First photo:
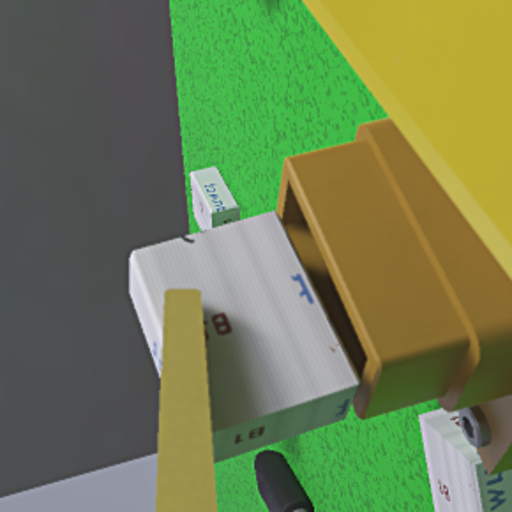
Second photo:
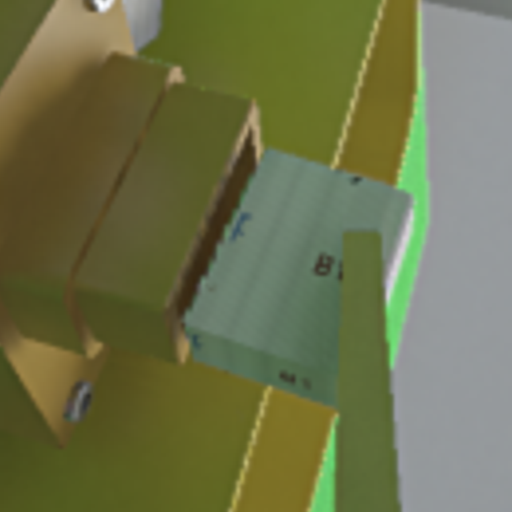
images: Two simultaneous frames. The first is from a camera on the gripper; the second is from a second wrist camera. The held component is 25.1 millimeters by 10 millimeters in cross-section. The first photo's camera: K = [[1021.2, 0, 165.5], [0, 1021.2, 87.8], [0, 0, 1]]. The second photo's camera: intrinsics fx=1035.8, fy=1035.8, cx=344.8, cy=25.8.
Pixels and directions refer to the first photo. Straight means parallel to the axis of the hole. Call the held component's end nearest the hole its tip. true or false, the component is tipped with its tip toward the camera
false
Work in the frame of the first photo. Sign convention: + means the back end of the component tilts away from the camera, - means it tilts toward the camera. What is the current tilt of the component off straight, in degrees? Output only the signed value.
-2.2
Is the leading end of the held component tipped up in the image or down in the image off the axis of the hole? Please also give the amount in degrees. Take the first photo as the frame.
2.1 deg up
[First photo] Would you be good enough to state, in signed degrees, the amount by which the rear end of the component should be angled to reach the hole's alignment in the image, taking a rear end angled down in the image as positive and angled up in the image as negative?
-2.1°
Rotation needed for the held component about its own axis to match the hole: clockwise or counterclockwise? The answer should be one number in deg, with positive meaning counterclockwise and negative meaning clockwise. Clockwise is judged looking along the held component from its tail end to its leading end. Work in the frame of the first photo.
0.0
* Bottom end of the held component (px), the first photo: (313, 310)
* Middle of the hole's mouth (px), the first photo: (320, 285)
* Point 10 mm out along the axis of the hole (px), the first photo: (246, 305)
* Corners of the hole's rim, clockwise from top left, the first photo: (288, 179), (368, 358), (354, 398), (280, 225)
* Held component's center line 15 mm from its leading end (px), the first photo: (202, 344)
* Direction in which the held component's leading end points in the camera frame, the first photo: [0.95, -0.24, 0.22]
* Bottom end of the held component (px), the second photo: (226, 249)
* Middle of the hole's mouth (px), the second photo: (220, 229)
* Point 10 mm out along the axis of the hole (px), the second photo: (295, 248)
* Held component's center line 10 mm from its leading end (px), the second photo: (302, 273)
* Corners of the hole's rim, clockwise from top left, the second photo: (252, 121), (257, 168), (187, 343), (175, 303)
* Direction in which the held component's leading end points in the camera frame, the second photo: [-0.95, -0.26, 0.20]
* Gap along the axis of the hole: 2 mm
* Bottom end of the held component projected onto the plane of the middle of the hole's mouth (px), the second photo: (212, 245)
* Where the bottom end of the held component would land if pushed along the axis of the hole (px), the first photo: (327, 306)
